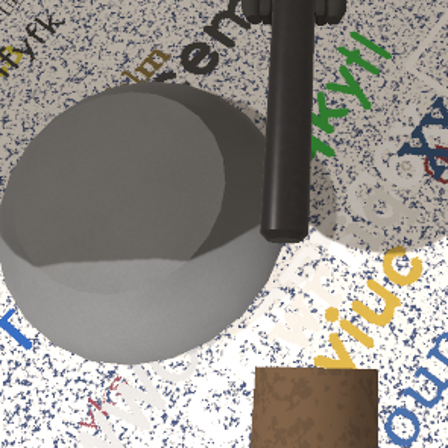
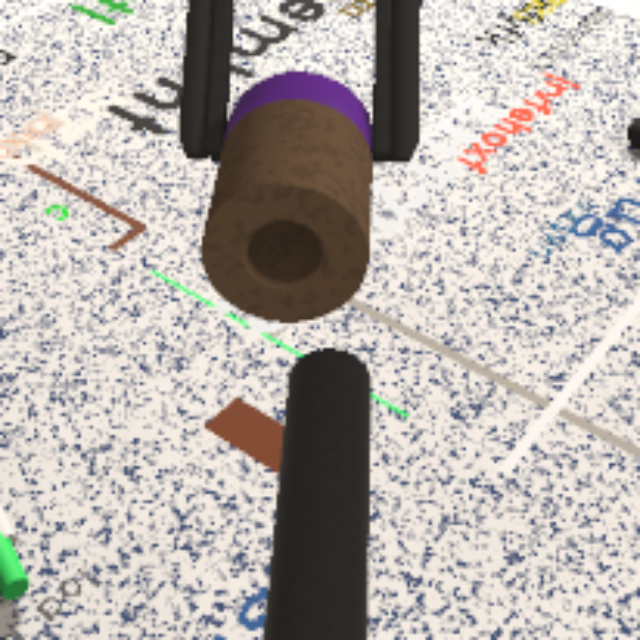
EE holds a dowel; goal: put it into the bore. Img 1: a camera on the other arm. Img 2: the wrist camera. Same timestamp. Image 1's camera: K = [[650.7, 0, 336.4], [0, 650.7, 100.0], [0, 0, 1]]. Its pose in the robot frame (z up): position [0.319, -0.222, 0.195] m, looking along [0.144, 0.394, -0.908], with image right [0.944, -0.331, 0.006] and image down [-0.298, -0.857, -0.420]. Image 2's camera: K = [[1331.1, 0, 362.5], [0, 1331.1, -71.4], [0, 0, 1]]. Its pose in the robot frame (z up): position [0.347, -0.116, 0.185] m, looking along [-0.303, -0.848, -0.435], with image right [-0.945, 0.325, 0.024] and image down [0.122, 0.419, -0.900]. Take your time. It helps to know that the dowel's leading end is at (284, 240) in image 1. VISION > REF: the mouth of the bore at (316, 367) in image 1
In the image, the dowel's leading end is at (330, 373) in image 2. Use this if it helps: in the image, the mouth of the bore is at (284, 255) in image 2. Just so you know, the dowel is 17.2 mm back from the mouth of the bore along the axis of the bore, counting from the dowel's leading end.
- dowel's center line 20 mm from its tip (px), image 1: (289, 113)
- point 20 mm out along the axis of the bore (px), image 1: (321, 223)
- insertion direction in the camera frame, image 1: [-0.02, 0.92, -0.38]
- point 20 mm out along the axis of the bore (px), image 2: (266, 399)
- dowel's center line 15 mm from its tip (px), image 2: (322, 506)
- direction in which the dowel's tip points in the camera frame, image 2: [0.02, -0.39, 0.92]
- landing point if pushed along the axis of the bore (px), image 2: (338, 251)
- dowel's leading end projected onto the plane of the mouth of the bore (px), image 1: (277, 367)
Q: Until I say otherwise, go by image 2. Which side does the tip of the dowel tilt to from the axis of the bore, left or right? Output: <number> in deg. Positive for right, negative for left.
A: -1
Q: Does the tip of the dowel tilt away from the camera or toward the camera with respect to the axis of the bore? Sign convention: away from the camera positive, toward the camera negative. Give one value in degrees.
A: 1
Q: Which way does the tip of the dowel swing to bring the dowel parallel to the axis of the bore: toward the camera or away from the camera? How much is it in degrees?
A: toward, 1 degree
